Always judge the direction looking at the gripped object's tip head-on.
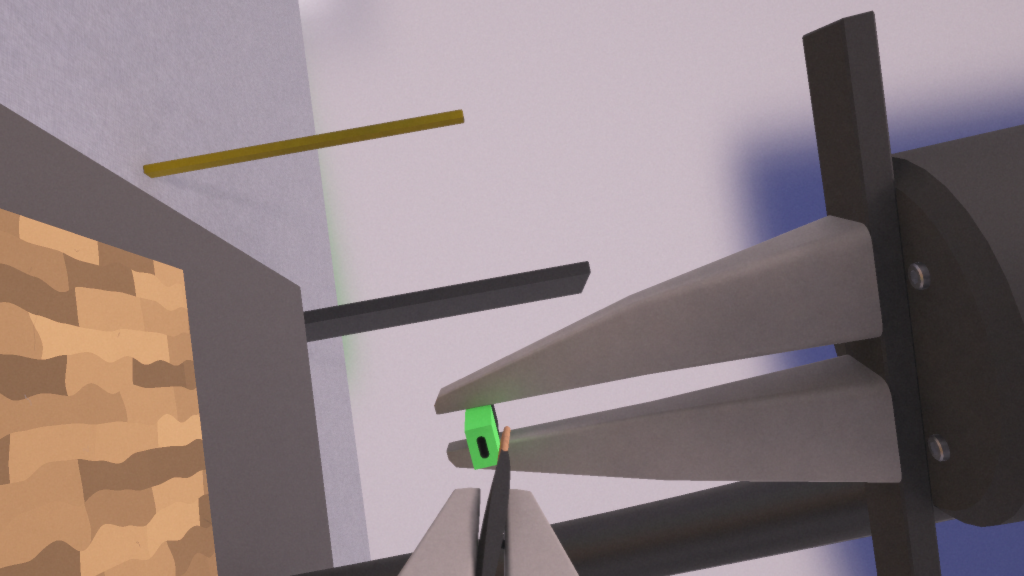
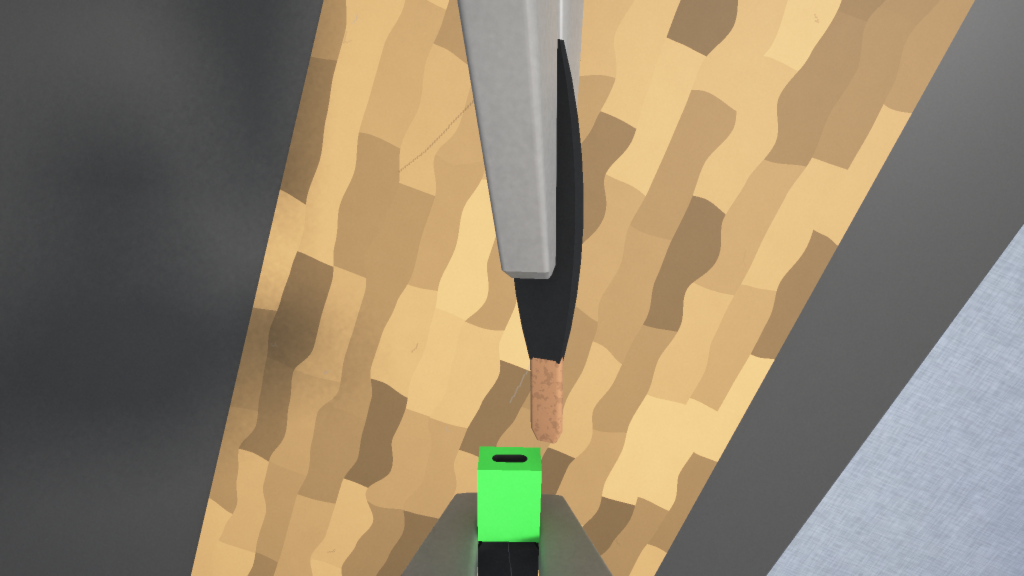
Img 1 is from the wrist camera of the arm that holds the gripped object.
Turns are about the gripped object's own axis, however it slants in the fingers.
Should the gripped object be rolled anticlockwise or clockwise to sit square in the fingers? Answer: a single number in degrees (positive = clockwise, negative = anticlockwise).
12
